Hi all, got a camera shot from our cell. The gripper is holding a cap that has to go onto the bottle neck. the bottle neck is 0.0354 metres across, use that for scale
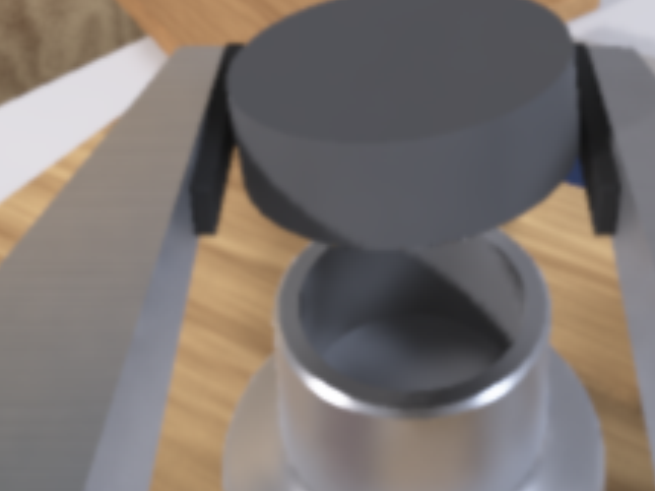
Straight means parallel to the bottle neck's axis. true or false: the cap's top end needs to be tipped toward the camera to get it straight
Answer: true
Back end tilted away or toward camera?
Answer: away
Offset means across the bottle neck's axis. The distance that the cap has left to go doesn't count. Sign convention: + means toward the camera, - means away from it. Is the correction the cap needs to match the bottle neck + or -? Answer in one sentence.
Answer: The correction is -.
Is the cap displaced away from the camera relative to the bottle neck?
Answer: No
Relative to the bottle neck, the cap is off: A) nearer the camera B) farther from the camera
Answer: A
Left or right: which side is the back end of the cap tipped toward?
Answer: Left
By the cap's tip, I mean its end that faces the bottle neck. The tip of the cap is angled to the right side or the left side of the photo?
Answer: It is angled to the right side.
